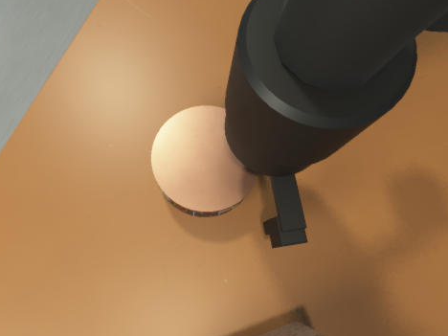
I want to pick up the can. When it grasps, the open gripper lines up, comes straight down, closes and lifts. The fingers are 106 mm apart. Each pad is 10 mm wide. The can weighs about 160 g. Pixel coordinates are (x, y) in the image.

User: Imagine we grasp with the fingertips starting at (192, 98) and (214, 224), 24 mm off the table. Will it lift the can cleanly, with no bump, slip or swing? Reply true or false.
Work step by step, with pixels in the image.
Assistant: Way in: clear.
The fingers overlap it by 11 mm from their tips.
Width at the pads: 84 mm
Once gripped, the pads press on it head-on.
Weight: about 160 g
Center of mass: (205, 163), 2 mm horizontally from the middle of where it's gripped
The pads can hold that.
Answer: true
